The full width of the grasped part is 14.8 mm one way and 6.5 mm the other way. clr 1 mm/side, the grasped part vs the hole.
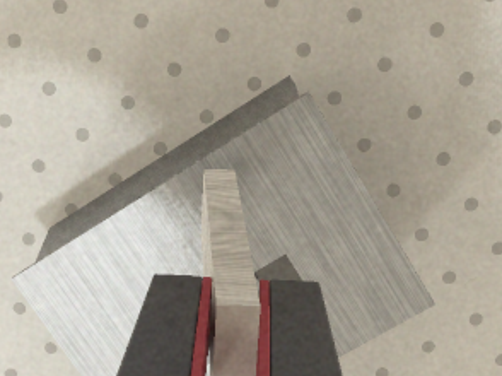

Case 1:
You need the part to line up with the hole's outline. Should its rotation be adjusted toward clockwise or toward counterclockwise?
It should be adjusted toward counterclockwise.
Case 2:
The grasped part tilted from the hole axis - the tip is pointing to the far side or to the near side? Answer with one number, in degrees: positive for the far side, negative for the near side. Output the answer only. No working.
+1
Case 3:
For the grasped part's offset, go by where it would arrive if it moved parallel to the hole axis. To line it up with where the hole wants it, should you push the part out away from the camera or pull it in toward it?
Push out
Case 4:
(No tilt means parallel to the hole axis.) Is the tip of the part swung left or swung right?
It's swung left.
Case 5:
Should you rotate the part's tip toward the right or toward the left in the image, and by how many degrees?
Toward the right, 2°
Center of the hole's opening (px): (288, 293)
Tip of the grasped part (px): (217, 203)
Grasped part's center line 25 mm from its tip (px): (221, 237)
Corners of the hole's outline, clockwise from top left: (252, 273), (285, 253), (323, 313), (290, 331)
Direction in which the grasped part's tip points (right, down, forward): [0.05, -0.40, 0.91]
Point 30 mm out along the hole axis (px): (295, 345)
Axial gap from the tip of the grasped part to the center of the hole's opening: 9.3 mm
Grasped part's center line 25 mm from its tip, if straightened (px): (217, 240)
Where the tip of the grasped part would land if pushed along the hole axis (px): (217, 191)
